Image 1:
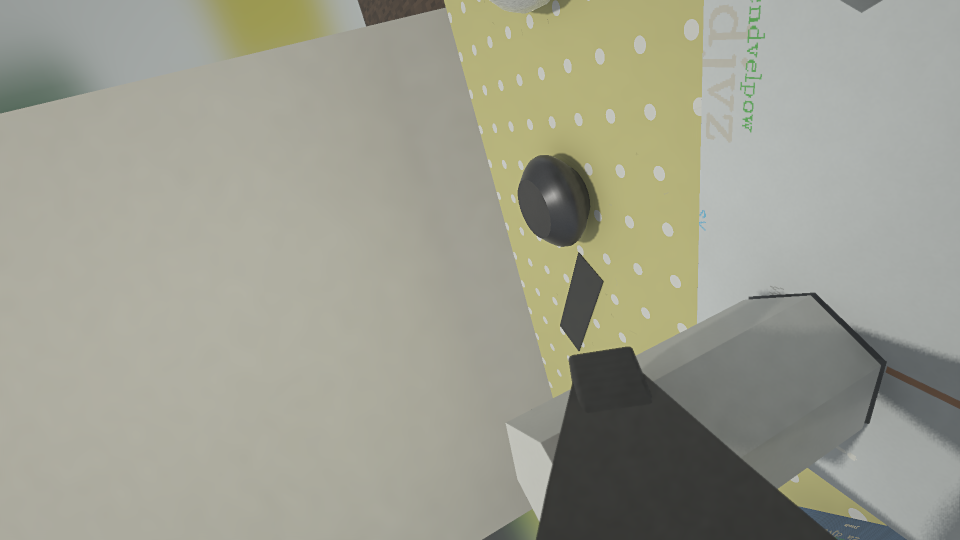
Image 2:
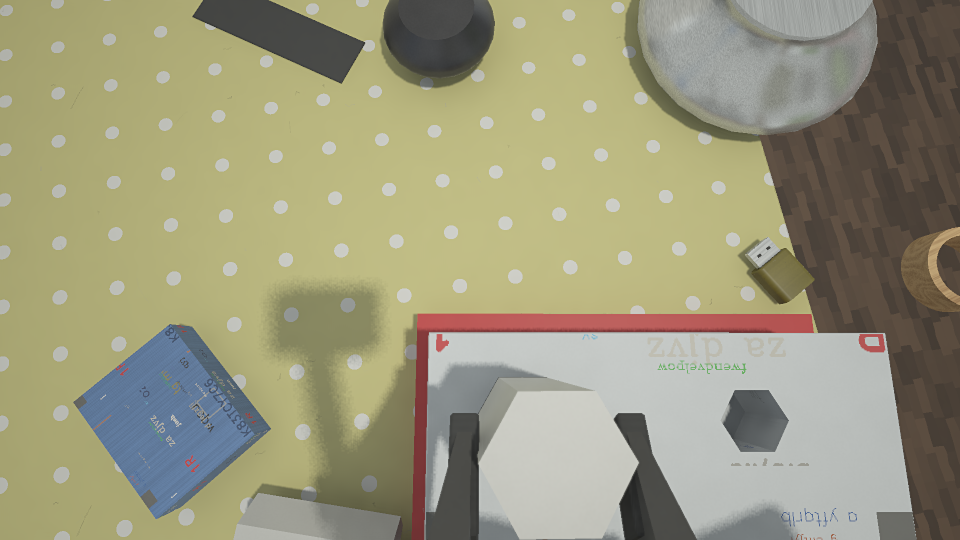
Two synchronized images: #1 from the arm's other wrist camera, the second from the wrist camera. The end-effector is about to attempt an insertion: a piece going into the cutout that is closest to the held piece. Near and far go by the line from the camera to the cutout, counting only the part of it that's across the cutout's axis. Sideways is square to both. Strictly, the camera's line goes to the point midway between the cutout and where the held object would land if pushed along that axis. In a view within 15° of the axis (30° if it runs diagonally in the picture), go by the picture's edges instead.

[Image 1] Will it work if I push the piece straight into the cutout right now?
Yes. It's lined up and straight, so push it straight in.
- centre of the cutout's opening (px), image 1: [804, 355]
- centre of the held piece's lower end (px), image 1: [798, 359]
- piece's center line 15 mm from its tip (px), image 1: [748, 389]
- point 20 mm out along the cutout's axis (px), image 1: [736, 397]
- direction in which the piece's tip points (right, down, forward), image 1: [0.88, -0.35, 0.31]
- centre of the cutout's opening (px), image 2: [523, 420]
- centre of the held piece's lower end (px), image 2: [523, 421]
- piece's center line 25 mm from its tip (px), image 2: [533, 433]
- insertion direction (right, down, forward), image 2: [0.00, 0.18, 0.98]
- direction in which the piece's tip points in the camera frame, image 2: [-0.03, 0.18, 0.98]
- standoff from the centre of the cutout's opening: 1.8 mm
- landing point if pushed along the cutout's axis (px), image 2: [523, 420]
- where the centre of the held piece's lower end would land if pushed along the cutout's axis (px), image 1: [804, 355]

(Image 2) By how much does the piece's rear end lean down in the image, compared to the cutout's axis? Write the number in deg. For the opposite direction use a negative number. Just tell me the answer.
0

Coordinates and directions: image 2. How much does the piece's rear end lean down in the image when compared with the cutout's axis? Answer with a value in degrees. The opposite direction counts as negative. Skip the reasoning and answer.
0

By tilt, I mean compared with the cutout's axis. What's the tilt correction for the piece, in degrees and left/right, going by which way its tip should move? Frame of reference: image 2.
2° right

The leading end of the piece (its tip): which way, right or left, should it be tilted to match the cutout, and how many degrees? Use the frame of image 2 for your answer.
Right, 2°
